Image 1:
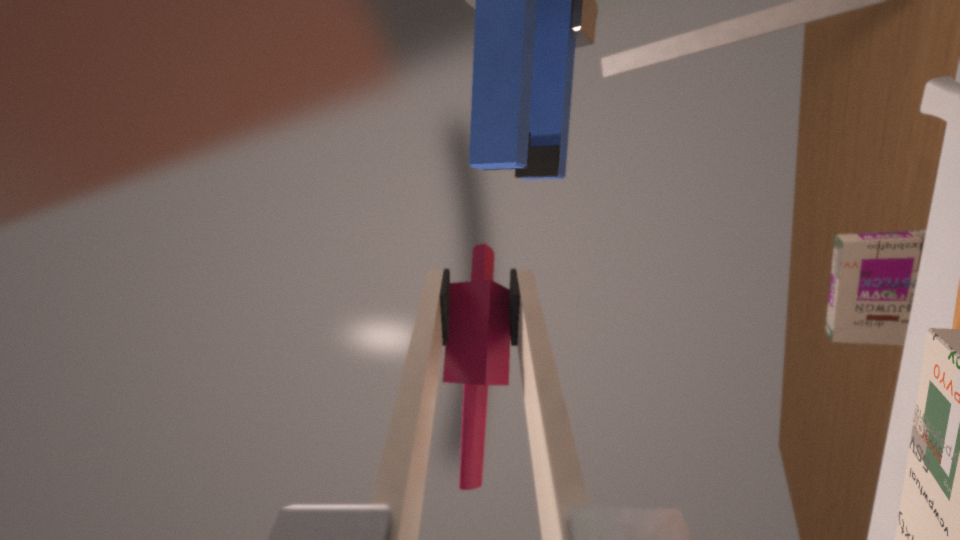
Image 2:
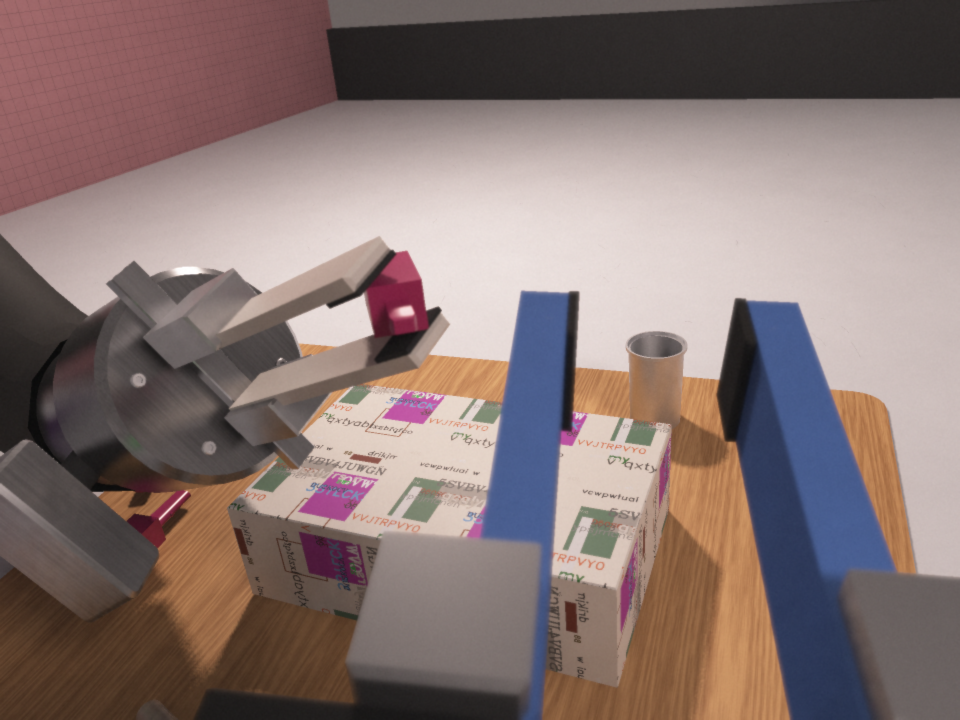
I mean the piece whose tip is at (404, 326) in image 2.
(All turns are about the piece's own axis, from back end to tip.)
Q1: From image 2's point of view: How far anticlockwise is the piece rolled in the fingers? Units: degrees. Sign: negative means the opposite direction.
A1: -29.5
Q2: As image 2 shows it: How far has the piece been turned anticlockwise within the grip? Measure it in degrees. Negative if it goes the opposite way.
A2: -29.5
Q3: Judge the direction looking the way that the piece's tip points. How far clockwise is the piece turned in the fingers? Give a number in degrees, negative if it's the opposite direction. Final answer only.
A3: -29.5
